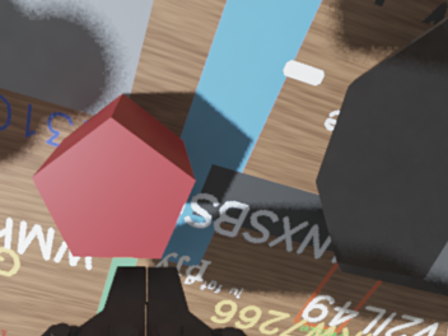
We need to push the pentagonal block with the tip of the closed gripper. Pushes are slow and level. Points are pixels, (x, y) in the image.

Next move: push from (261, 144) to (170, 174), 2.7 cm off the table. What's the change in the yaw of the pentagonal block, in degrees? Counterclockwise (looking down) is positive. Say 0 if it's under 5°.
0

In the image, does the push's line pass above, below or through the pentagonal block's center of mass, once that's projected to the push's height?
Through it

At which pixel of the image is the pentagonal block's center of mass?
(119, 177)

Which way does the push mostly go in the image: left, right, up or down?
left
